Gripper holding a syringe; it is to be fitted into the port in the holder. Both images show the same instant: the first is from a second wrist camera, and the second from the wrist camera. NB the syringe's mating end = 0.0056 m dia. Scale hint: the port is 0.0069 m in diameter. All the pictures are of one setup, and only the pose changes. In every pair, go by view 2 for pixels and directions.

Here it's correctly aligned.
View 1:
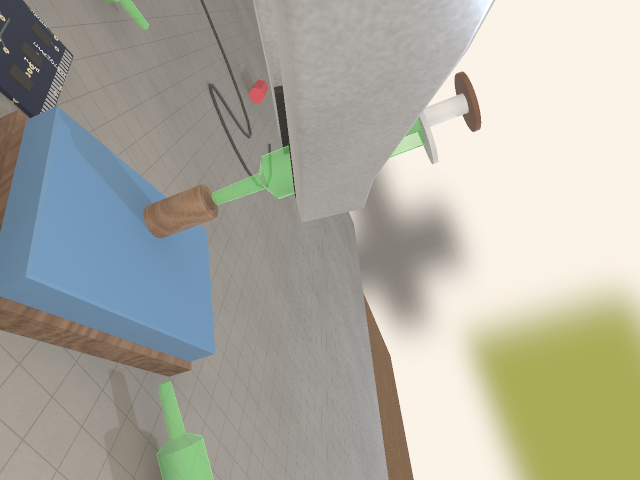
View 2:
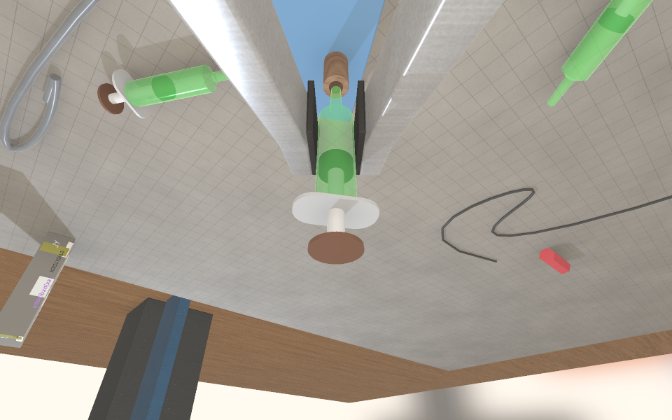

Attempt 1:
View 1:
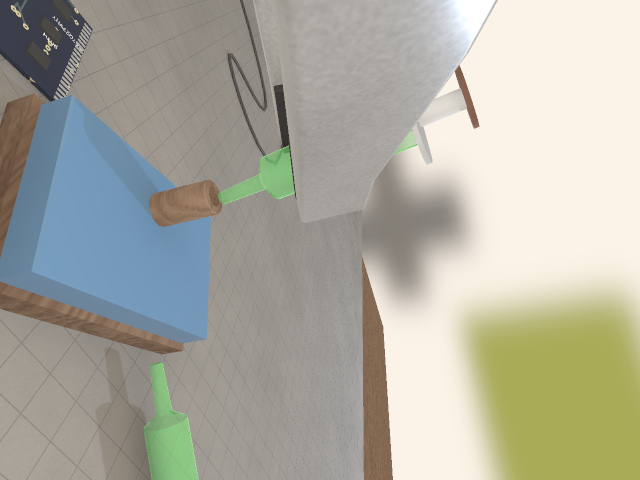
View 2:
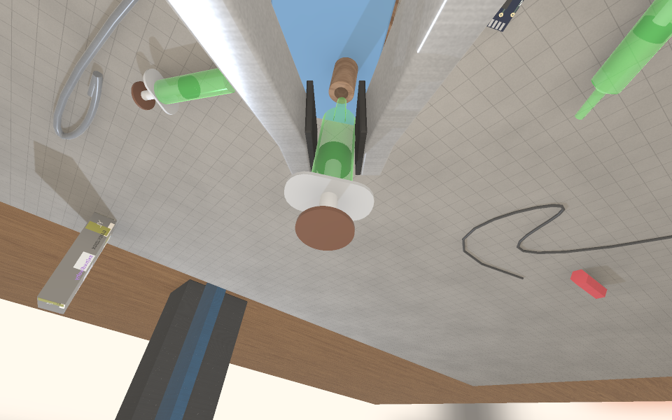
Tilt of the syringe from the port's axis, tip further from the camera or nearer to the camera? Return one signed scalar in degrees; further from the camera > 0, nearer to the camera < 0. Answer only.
11
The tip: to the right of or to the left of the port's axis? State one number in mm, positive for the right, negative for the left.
1
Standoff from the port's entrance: 1 mm

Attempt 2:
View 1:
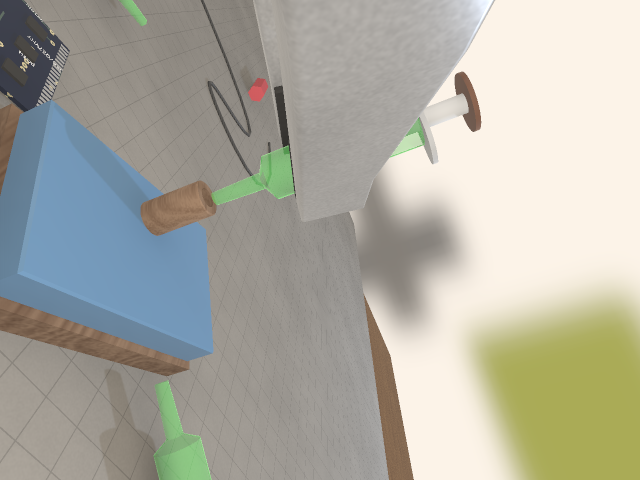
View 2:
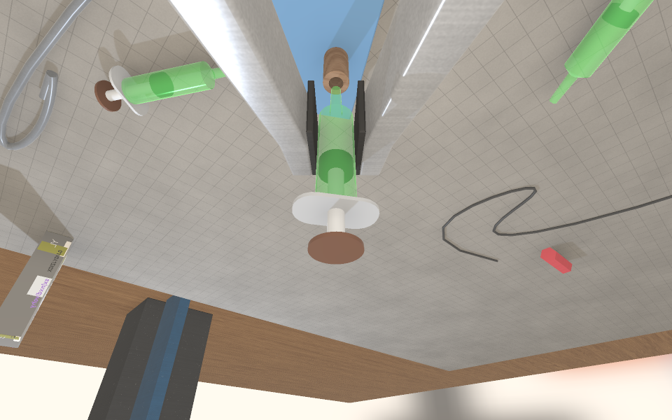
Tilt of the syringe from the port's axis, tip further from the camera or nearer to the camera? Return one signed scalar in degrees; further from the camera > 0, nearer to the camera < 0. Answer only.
0
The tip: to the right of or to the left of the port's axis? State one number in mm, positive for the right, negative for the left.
0
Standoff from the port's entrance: 1 mm

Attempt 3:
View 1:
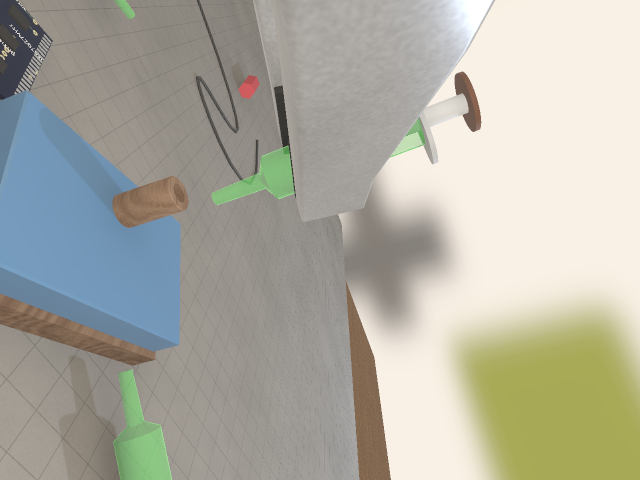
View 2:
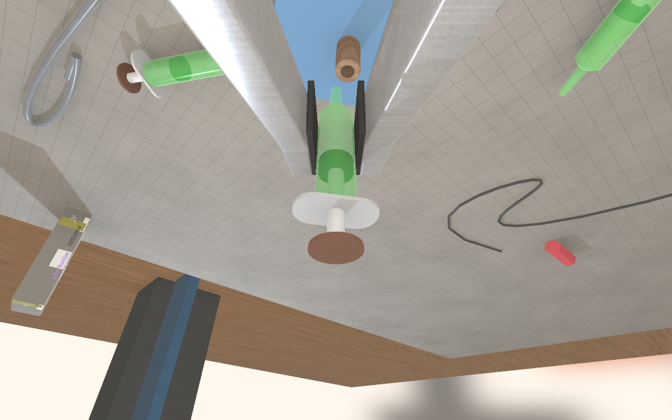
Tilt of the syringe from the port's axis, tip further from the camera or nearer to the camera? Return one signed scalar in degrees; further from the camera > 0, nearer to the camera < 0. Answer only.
2
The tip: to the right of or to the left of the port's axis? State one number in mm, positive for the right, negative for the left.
-5
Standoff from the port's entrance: 12 mm
